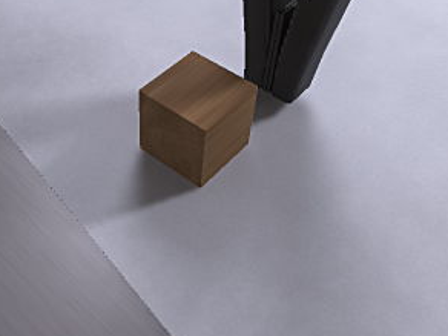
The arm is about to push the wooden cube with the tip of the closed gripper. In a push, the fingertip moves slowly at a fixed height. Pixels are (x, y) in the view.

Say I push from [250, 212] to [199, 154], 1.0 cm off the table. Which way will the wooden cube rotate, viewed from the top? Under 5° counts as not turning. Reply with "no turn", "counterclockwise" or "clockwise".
clockwise
